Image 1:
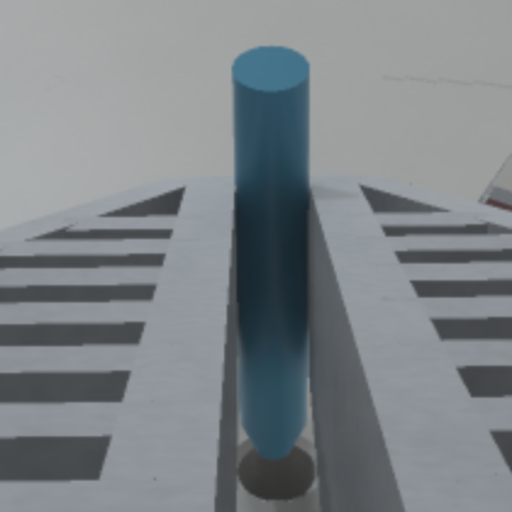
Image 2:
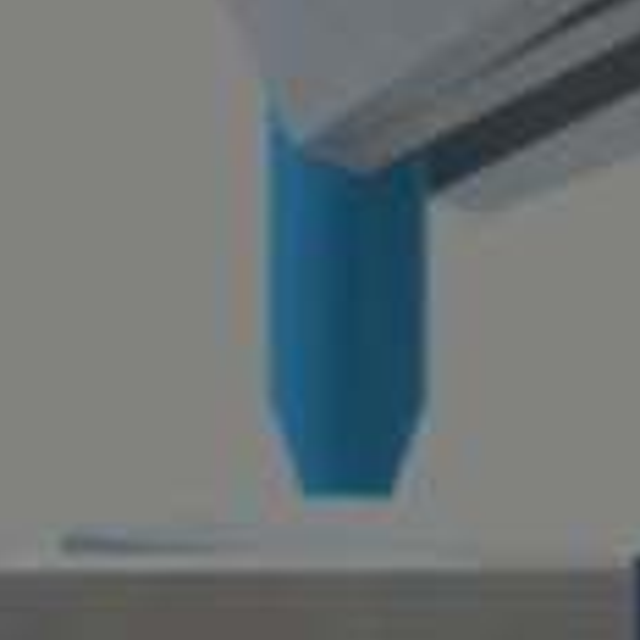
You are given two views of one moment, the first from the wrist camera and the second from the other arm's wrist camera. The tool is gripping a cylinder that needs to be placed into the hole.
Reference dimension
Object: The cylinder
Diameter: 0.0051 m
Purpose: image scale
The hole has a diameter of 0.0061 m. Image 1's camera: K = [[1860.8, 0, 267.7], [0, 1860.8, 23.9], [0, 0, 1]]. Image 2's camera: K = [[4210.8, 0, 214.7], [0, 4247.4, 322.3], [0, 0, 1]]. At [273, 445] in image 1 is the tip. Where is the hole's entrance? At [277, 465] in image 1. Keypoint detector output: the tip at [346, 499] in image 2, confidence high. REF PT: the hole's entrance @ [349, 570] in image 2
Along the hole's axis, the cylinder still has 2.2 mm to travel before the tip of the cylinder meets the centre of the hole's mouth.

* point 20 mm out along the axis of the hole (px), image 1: [276, 269]
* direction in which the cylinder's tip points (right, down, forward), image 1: [0.01, 0.83, 0.56]
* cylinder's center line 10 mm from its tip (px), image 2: [347, 181]
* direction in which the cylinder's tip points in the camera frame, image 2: [-0.01, 0.99, -0.12]
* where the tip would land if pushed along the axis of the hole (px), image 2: [346, 570]
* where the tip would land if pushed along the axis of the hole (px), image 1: [273, 465]
